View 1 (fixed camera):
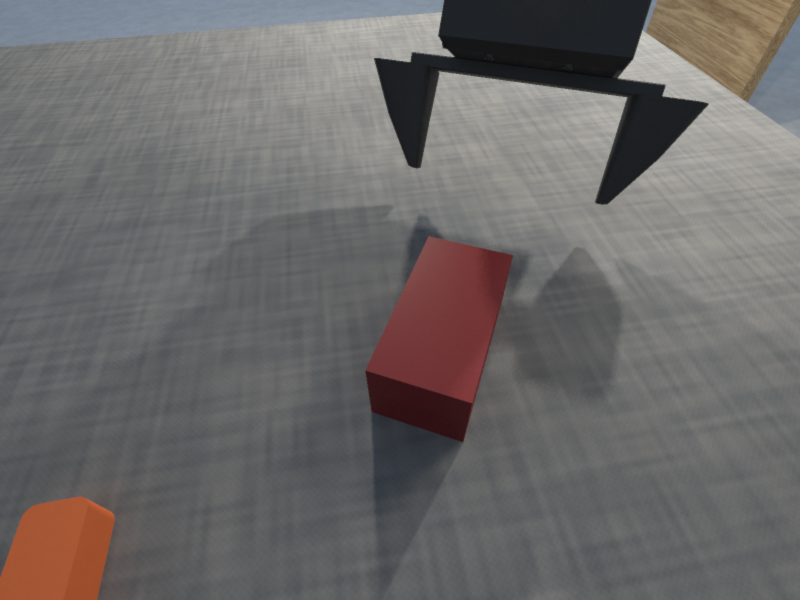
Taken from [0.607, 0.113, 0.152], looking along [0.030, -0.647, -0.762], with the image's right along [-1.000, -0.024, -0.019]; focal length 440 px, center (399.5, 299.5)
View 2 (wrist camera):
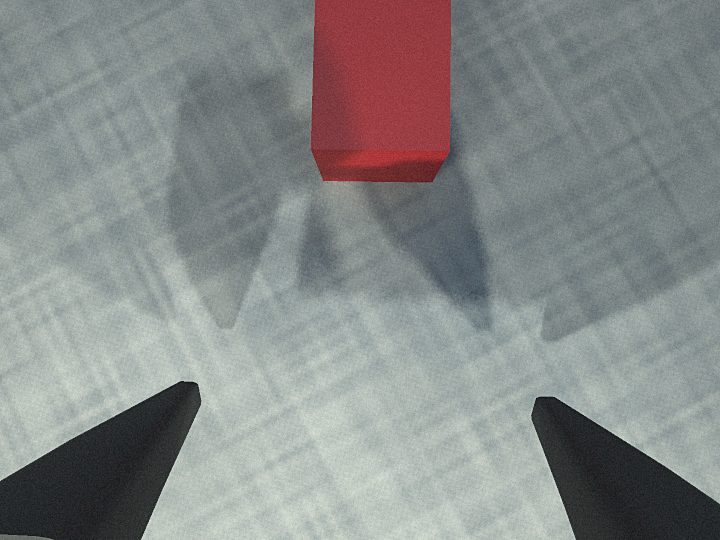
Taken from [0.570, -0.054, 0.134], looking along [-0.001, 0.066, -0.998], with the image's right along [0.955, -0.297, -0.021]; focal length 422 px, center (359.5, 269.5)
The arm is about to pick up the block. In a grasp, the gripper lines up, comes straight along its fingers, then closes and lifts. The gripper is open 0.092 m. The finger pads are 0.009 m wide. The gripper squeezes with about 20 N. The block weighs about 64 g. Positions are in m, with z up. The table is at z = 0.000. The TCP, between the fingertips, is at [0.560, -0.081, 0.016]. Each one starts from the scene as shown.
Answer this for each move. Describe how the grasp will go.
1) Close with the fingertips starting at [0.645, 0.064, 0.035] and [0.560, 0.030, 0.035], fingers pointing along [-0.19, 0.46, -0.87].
The fingers miss it, and close on air.
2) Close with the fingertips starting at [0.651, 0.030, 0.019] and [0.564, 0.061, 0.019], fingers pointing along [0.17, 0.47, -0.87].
It's held firmly, and lifts cleanly.
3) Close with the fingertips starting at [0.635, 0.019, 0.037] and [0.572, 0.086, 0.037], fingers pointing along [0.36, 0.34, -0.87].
The fingers miss it, and close on air.
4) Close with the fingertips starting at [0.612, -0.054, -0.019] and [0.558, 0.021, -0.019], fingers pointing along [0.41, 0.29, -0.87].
A finger hits the table on the way in.
